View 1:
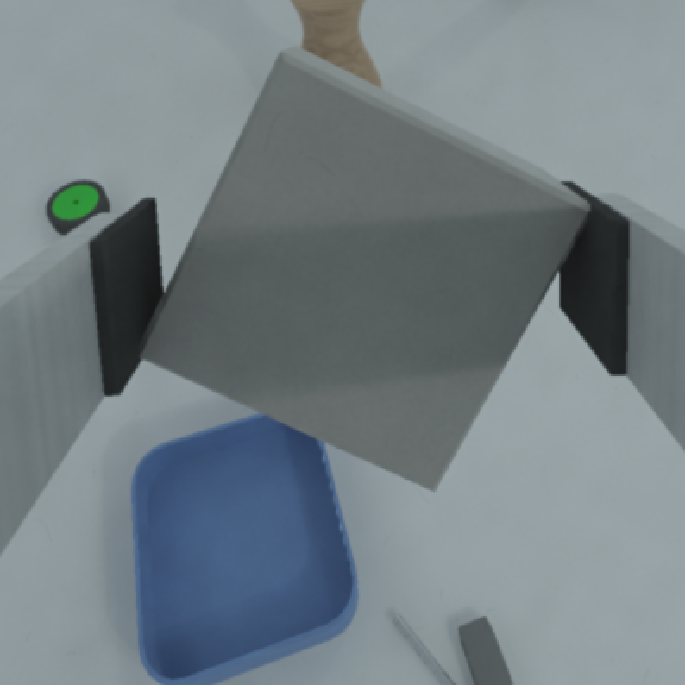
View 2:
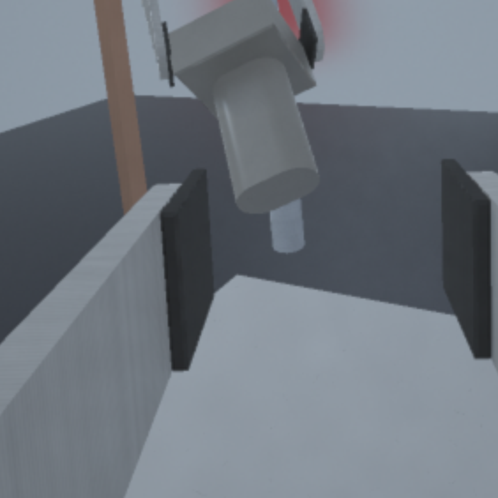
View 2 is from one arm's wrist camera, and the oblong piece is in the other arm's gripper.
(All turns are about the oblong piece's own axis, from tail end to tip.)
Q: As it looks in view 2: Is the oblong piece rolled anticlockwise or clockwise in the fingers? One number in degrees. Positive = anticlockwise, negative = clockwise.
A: 29
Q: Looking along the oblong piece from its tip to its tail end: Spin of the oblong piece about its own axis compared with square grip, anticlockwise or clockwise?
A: anticlockwise
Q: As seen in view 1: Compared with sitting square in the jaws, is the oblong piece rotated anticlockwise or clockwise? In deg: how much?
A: 29° clockwise
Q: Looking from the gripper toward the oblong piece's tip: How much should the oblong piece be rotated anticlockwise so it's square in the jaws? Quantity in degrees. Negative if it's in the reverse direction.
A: 29
